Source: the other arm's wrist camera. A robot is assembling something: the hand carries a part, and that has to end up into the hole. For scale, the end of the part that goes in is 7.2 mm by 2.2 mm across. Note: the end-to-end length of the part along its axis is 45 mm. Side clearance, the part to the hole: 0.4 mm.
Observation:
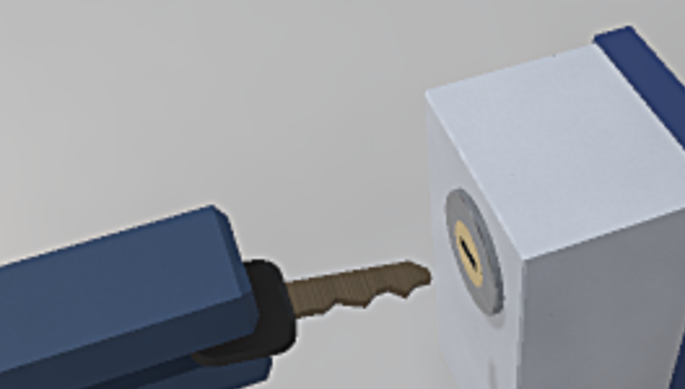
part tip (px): (429, 276)
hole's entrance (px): (468, 254)
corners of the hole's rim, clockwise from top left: (460, 234), (476, 263), (476, 273), (461, 244)
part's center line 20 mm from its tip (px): (326, 295)
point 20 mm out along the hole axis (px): (369, 286)
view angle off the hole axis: 76 deg
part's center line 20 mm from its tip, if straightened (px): (327, 309)
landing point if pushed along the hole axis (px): (471, 262)
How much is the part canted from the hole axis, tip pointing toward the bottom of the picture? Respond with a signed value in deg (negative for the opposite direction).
7
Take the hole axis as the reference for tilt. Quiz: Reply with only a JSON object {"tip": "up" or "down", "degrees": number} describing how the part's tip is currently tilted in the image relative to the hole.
{"tip": "down", "degrees": 7}
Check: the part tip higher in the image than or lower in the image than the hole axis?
lower
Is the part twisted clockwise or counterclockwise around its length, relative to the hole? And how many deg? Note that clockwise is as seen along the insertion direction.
Hard to tell from this view: somewhere between 15 deg clockwise and 17 deg counterclockwise. A closer look or another angle would help.
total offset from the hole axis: 1.8 mm
